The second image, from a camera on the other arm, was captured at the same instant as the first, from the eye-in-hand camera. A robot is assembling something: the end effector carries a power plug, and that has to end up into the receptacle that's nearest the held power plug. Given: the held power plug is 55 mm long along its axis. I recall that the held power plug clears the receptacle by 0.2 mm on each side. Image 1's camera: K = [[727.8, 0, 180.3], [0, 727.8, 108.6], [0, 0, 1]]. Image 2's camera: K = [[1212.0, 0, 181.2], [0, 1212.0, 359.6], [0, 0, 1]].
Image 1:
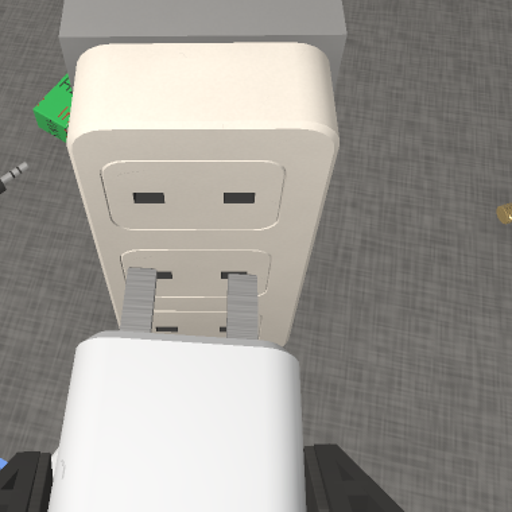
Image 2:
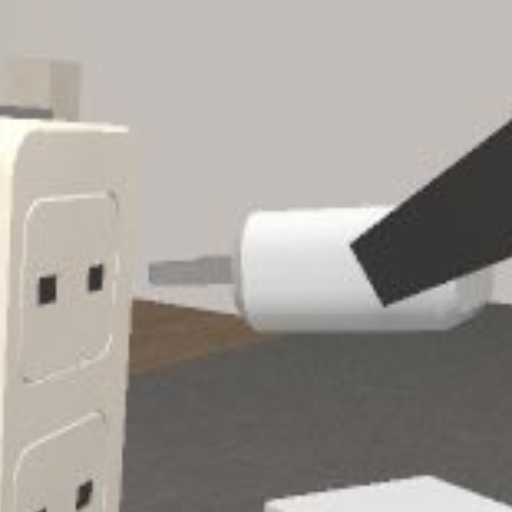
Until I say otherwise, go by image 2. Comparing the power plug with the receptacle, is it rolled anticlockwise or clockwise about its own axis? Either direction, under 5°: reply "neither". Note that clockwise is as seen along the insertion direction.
neither
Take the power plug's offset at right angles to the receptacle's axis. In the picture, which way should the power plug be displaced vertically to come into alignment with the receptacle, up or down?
Down
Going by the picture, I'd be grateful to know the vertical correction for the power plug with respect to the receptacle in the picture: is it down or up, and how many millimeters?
Down, 5.0 mm
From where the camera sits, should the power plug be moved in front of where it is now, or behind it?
behind
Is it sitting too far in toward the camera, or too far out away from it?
Too far in toward the camera
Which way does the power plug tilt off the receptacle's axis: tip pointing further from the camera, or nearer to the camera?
Further
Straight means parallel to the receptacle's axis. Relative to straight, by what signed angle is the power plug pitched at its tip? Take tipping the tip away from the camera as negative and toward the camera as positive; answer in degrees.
-4°
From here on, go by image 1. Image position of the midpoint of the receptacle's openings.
(193, 198)
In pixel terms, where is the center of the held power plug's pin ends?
(192, 274)
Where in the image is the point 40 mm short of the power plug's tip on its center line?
(180, 466)
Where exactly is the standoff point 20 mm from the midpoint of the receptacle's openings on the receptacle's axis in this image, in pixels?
(193, 275)
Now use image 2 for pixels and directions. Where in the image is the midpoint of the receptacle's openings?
(72, 284)
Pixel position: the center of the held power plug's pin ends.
(178, 270)
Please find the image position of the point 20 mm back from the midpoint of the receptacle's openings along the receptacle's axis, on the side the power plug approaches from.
(167, 295)
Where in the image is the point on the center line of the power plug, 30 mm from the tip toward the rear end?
(332, 266)
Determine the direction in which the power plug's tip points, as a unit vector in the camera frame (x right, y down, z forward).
[-0.92, 0.00, 0.39]
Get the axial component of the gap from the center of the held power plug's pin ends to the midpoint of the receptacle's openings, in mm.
21.9 mm
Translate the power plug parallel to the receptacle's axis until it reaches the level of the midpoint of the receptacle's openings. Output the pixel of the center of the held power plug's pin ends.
(73, 258)
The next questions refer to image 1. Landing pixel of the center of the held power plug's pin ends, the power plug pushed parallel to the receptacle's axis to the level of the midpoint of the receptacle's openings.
(193, 187)
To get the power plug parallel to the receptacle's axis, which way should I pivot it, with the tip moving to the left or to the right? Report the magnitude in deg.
Left, 3°
